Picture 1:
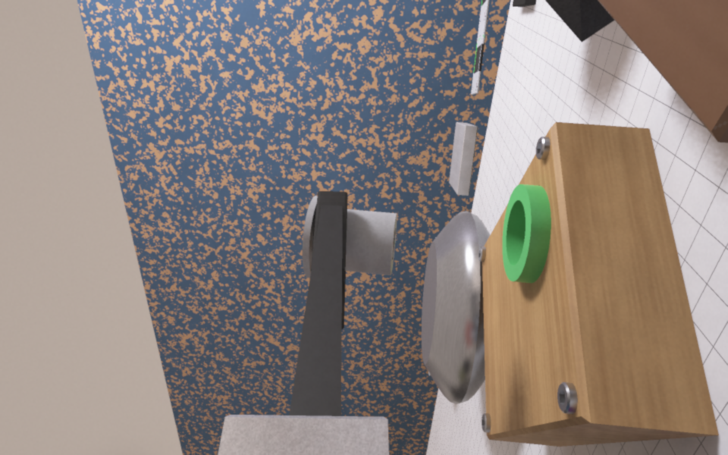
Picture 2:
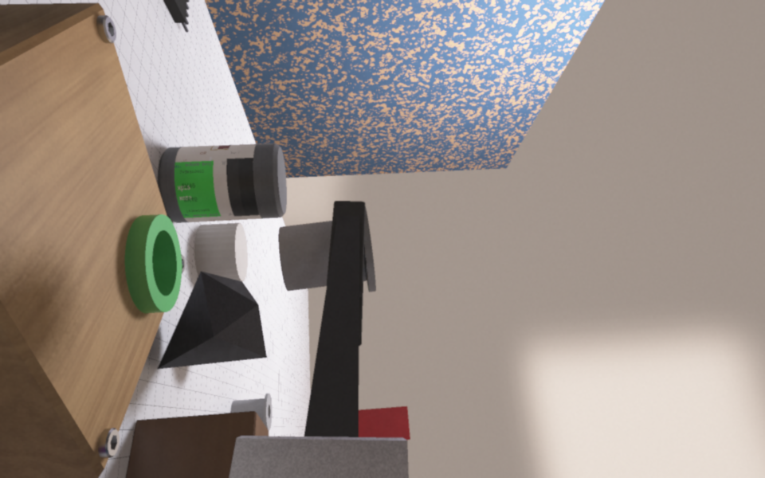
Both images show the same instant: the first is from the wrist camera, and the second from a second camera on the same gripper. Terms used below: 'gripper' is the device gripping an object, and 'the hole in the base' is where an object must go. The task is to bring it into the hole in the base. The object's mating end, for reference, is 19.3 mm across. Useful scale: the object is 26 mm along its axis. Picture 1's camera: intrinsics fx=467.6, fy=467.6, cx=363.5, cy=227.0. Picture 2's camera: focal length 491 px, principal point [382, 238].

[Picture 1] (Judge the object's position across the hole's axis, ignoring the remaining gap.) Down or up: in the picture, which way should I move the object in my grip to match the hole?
up
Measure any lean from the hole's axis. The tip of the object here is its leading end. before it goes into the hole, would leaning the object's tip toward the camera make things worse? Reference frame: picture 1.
yes
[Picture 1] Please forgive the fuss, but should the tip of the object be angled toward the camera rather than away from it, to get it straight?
No
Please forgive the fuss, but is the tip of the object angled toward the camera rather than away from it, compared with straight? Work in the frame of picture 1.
Yes
